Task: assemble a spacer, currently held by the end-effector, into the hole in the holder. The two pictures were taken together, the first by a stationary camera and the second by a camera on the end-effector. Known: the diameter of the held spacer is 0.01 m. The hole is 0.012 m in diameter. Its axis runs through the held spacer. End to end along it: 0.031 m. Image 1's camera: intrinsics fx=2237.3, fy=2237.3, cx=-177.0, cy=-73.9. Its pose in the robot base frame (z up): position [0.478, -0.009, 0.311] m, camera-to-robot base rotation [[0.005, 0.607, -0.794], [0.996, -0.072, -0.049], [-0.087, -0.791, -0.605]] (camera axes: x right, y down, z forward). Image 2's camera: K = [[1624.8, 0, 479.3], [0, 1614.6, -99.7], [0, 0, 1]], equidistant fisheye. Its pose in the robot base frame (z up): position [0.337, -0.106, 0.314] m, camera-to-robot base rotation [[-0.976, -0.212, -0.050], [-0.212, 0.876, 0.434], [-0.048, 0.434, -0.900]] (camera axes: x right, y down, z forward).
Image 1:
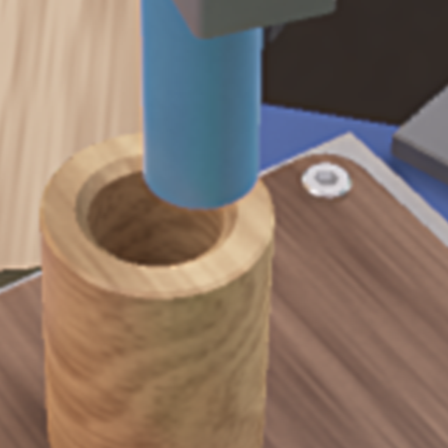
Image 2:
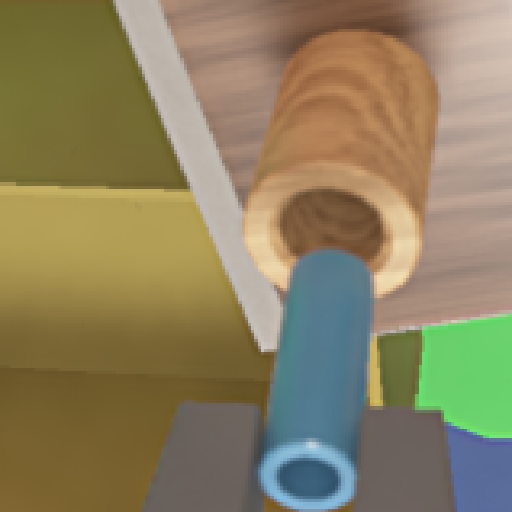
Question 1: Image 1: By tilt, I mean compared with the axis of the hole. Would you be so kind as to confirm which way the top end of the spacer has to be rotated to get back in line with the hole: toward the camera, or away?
Toward

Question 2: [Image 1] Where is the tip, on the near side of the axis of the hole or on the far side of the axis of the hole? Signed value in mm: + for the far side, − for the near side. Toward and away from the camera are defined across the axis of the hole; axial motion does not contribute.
1.7

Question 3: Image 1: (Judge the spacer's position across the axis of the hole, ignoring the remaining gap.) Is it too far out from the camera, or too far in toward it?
Too far out from the camera, 1.7 mm.

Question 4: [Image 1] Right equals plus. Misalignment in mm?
3.9 mm

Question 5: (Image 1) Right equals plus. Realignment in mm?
-3.9 mm

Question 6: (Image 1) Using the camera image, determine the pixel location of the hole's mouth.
(155, 208)

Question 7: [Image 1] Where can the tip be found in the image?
(200, 170)

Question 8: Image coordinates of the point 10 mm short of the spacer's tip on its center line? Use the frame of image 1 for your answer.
(200, 81)

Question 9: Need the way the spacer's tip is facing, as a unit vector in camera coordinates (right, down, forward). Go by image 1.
[0.10, 0.82, 0.57]

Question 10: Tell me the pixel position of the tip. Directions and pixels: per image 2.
(331, 284)

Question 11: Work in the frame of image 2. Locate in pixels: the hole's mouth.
(330, 237)

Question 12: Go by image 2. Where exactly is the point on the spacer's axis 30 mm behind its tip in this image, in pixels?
(309, 474)

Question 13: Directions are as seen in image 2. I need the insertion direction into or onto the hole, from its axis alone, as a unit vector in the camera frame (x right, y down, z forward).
[0.05, -0.43, 0.90]

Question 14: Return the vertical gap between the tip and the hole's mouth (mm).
3.2 mm

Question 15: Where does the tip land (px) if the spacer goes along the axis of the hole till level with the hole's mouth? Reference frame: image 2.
(334, 266)

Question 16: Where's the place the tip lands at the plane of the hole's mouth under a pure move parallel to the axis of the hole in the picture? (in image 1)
(200, 196)
